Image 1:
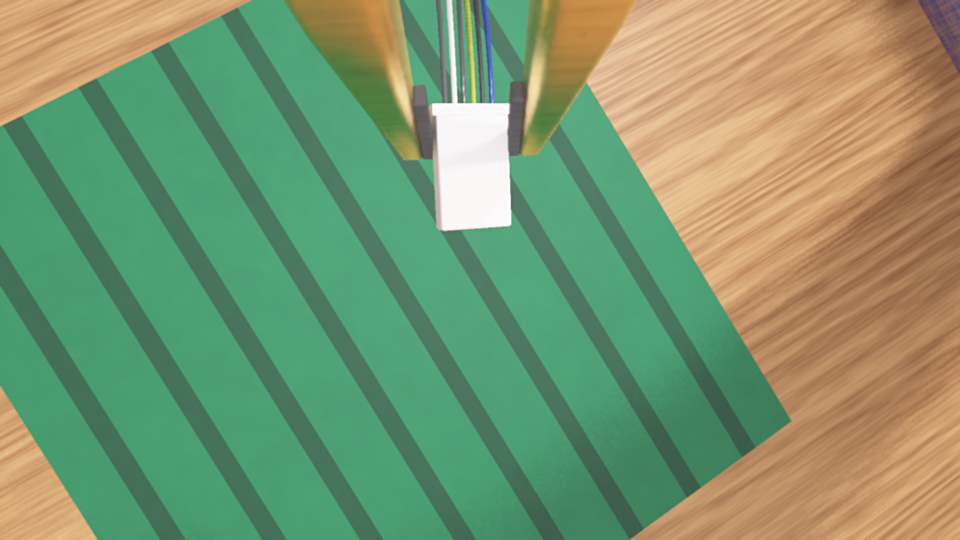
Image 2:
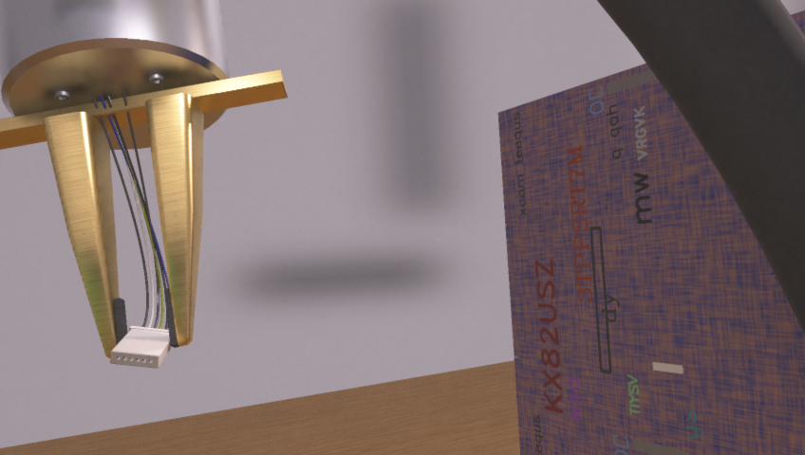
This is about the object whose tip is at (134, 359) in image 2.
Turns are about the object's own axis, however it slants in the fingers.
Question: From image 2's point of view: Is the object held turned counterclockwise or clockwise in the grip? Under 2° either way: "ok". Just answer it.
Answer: clockwise
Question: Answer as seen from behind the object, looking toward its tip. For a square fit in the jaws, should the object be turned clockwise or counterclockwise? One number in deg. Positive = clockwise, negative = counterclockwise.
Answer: 19
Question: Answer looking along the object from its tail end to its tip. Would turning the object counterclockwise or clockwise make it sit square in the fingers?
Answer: clockwise
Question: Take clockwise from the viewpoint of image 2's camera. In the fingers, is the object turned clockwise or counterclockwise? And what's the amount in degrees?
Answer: clockwise, 19°
